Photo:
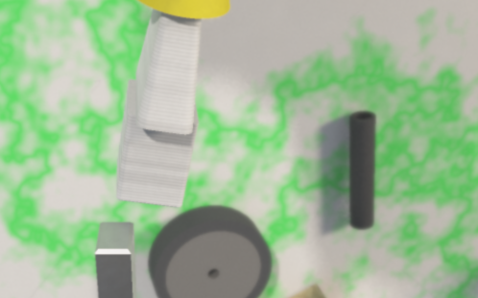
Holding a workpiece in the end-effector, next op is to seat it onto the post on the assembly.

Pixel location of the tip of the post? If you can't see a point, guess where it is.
(114,235)
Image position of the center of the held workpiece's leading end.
(148,183)
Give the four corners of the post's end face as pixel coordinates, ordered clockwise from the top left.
(102,221), (130,221), (127,248), (98,248)
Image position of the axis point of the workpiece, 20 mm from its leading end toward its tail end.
(171,47)
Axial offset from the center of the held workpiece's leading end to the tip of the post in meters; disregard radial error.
0.001 m
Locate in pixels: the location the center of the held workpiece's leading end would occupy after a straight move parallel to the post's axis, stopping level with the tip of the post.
(148,192)
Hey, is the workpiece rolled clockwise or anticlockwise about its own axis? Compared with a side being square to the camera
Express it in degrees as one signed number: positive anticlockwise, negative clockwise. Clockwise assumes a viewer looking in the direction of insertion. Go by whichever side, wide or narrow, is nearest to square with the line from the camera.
6
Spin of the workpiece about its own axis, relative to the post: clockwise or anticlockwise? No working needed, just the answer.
Anticlockwise
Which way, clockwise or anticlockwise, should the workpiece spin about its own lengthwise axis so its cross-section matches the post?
Clockwise
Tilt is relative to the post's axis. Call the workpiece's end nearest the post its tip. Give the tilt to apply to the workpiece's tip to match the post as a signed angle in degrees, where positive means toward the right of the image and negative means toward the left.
+10°
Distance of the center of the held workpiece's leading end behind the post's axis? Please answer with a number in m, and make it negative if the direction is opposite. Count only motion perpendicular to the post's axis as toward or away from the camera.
0.011
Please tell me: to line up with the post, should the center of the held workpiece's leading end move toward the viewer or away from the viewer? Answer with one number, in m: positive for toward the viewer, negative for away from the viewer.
0.011
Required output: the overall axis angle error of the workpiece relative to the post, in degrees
10°
